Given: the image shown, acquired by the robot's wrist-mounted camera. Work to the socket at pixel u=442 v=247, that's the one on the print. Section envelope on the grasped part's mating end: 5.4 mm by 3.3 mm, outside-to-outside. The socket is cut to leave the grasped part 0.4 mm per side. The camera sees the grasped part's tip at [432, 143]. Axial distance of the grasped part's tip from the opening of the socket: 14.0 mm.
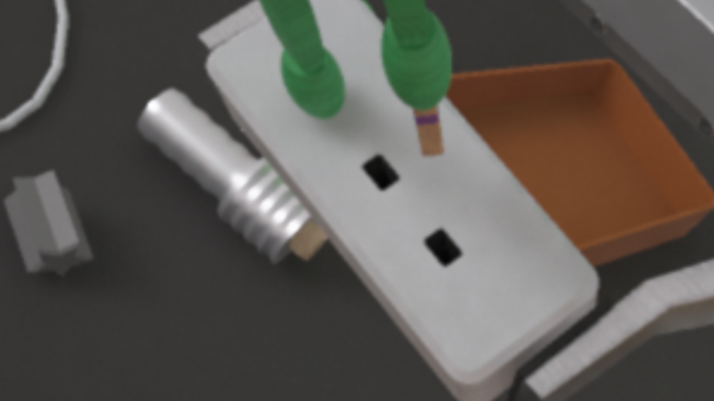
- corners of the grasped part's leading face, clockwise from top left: [421, 131], [439, 129], [442, 154], [424, 157]
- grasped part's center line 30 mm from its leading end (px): [408, 11]
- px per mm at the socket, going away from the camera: 5.8
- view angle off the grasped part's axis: 33°
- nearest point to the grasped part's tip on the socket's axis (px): [434, 210]
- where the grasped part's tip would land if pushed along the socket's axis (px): [440, 184]
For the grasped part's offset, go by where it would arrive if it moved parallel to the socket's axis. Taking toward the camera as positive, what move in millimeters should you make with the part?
11.0 mm
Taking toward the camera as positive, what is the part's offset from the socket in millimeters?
-11.0 mm
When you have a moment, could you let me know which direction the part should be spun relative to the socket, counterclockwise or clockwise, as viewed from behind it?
Counterclockwise
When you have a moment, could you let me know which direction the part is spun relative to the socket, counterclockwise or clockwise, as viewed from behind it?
Clockwise
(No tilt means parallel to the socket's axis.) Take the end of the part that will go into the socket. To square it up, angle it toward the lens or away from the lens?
Away from the lens
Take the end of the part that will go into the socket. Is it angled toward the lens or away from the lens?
Toward the lens
